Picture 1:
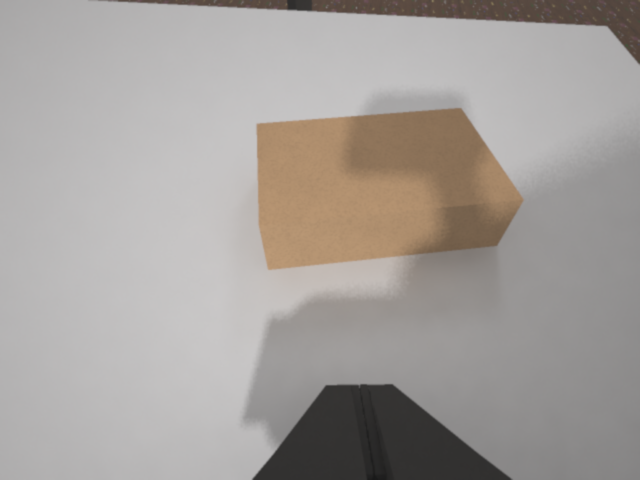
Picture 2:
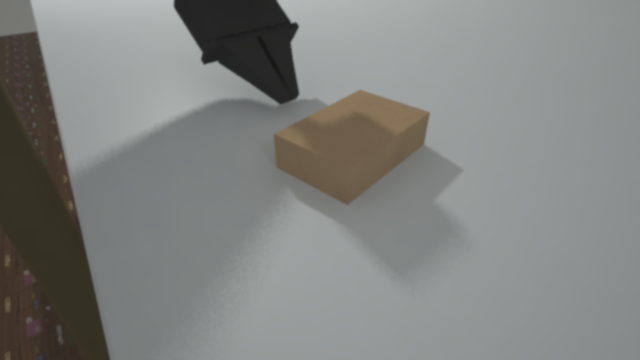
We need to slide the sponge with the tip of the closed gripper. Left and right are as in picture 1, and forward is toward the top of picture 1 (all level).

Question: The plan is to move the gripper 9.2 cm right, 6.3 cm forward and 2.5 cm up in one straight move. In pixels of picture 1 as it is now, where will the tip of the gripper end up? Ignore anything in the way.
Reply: [629, 169]

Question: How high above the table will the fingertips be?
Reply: 3.5 cm

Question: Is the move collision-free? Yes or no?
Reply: Yes
